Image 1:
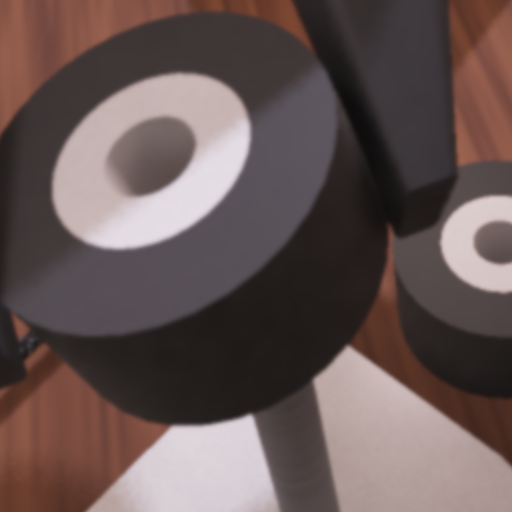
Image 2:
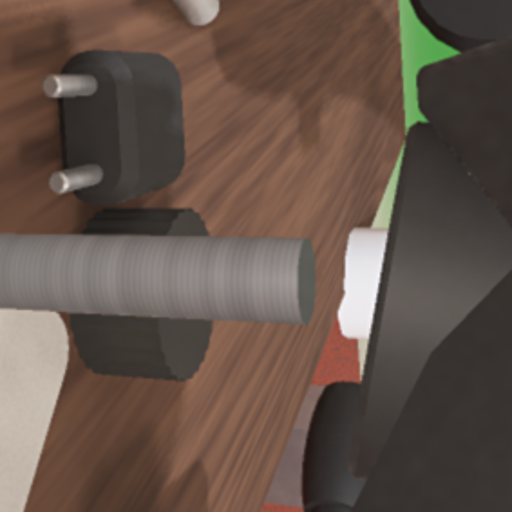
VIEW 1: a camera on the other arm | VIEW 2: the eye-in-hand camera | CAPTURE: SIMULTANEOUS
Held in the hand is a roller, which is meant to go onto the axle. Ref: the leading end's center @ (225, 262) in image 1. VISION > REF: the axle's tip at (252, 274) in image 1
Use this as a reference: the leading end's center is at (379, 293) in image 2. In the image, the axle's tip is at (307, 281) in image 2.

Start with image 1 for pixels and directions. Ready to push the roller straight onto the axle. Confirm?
No. Tilt the roller's tail end 12° right, pivoting on its leading end. Shift the roller 2.6 mm right and 2.7 mm away from the camera. Then guide it straight on.

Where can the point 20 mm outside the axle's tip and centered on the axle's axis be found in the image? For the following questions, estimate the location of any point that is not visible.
(224, 161)

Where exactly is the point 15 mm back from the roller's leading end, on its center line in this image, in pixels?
(171, 187)

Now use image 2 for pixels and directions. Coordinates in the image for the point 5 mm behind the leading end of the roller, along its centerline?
(427, 303)

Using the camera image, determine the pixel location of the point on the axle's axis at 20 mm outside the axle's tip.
(510, 287)

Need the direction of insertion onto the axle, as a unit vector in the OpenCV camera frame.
[-0.93, 0.02, 0.38]

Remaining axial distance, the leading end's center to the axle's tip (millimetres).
7.0 mm

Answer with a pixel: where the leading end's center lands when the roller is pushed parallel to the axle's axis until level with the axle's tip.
(314, 291)

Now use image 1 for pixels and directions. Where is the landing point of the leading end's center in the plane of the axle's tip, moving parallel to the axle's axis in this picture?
(235, 299)
